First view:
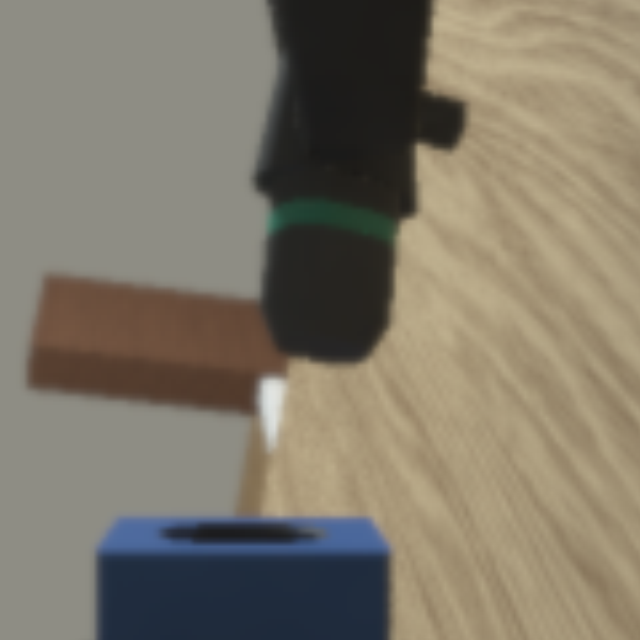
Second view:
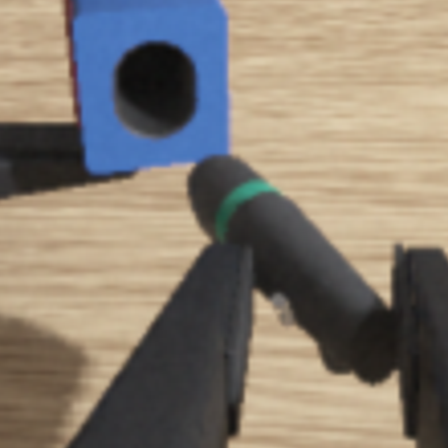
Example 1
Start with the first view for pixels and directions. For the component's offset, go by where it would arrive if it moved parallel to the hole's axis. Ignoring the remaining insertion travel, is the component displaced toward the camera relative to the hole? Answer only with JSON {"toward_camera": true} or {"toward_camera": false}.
{"toward_camera": false}
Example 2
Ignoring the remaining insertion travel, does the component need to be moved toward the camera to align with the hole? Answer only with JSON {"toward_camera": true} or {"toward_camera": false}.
{"toward_camera": true}
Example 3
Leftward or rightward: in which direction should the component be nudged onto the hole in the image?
Leftward
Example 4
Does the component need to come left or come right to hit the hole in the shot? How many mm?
Left, 9.3 mm
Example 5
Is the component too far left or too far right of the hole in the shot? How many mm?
Right, 9.3 mm
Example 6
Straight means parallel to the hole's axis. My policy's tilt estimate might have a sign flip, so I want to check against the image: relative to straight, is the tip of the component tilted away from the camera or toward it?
The tip is tilted toward the camera.
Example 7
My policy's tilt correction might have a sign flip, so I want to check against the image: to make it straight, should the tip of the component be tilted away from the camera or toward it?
The tip should be tilted away from the camera.
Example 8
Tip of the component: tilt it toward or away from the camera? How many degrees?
Away, 20°
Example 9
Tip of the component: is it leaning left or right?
Left.
